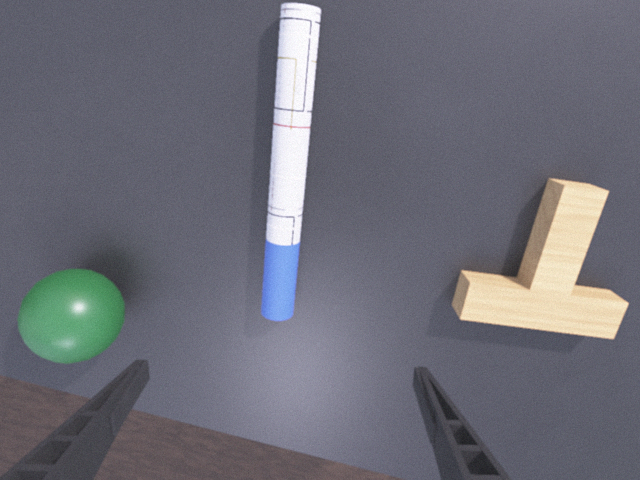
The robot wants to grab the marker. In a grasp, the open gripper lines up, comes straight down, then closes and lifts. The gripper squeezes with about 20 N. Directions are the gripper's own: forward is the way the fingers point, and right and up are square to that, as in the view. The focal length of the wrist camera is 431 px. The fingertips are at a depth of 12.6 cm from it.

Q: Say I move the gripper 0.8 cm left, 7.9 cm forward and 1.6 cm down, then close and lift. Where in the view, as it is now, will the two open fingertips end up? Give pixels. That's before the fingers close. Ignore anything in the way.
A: (198, 296) and (359, 300)

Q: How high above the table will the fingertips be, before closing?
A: 2.0 cm

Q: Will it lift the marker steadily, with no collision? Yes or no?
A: No

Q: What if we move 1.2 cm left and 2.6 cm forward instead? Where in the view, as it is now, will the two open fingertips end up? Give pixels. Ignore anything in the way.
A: (143, 323) and (364, 328)

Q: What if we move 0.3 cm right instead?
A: (161, 369) and (425, 375)
